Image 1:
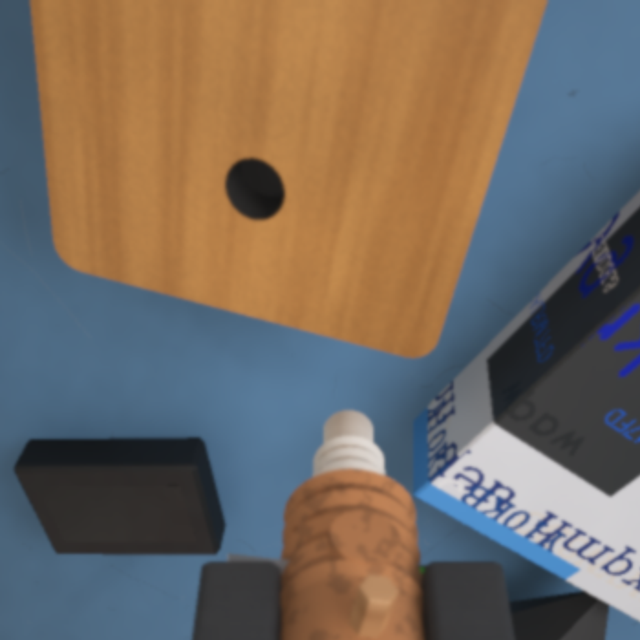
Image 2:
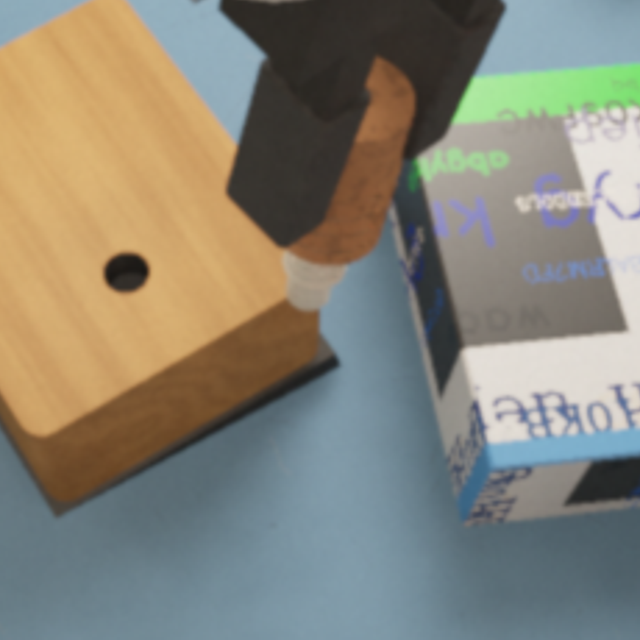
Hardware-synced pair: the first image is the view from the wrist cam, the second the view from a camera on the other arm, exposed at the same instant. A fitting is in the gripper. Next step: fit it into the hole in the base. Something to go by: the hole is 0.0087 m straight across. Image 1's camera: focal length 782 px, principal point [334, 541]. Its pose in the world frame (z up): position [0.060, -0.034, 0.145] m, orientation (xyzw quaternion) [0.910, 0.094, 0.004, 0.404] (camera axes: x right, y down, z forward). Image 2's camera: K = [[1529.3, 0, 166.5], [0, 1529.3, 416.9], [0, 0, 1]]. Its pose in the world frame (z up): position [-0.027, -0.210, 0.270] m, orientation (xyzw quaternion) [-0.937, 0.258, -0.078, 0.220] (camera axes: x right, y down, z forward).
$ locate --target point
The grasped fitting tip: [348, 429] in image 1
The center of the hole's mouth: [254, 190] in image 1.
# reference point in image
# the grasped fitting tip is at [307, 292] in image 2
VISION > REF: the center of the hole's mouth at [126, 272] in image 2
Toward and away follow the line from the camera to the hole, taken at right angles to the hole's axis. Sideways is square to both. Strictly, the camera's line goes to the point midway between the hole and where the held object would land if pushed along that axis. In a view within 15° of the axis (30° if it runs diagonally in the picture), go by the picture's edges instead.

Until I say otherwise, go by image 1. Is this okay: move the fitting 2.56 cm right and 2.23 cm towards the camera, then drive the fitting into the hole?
No. That move goes the wrong way. Tilt the fitting's rear end 10 degrees left and 4 degrees away from the camera, pivoting on its tip. Shift the fitting 2.56 cm left and 2.23 cm towards the camera. Then guide it straight in.
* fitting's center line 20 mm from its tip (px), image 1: [349, 520]
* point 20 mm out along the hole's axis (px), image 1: [213, 256]
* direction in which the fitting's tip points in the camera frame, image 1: [0.00, -0.72, 0.70]
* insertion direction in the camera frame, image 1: [0.18, -0.71, 0.68]
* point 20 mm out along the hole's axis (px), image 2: [115, 214]
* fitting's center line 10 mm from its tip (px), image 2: [316, 257]
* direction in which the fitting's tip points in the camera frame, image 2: [-0.07, 0.51, 0.86]
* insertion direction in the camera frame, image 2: [0.07, 0.40, 0.92]
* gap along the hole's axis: 1.26 cm
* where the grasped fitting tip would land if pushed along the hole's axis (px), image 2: [305, 326]
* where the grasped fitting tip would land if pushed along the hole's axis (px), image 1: [361, 382]
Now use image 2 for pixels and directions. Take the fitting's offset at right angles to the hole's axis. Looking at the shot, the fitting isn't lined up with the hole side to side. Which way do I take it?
Left
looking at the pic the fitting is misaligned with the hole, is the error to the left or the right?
to the right
